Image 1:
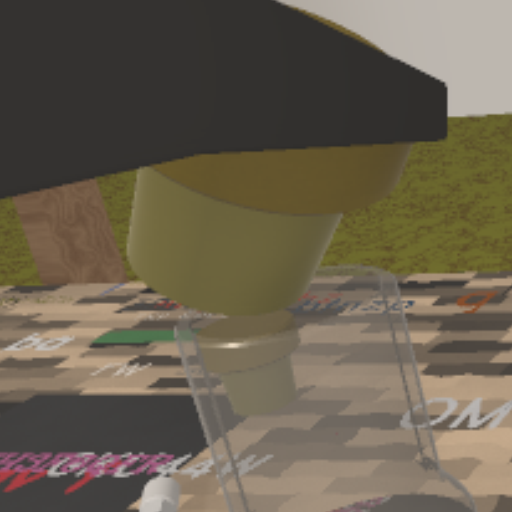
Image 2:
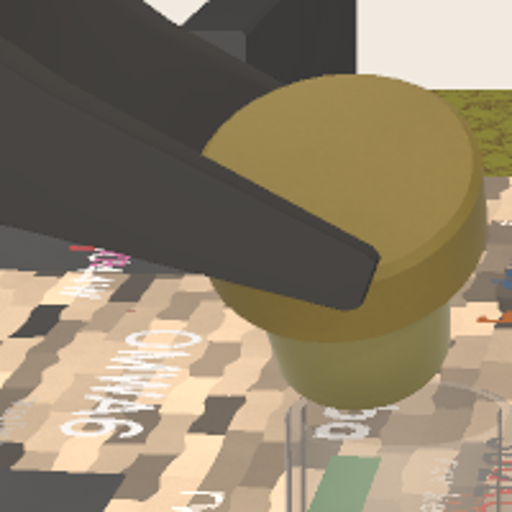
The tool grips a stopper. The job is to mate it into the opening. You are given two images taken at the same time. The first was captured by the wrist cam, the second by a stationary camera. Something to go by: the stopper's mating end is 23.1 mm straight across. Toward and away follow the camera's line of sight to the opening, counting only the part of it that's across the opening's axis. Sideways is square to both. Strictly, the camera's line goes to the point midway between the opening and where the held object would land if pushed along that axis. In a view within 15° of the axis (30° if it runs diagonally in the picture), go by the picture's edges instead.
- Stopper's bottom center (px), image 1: (222, 261)
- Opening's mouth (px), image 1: (288, 300)
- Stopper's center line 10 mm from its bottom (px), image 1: (242, 197)
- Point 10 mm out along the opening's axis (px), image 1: (268, 229)
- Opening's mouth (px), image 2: (400, 412)
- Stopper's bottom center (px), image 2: (361, 341)
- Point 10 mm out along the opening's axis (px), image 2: (401, 332)
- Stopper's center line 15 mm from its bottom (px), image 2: (348, 259)
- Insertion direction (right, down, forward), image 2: [0.05, 0.94, 0.33]
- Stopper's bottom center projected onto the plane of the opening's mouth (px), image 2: (361, 401)
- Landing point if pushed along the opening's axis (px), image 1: (238, 317)
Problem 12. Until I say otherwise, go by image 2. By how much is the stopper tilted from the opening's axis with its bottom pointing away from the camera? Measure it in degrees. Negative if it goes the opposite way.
34
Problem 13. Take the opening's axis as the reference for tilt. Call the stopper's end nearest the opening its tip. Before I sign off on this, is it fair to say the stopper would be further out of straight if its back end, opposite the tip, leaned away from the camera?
No
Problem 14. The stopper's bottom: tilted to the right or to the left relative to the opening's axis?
Right
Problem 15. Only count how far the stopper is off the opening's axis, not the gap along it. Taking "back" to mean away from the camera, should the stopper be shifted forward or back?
forward
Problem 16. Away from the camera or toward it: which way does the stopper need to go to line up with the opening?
toward
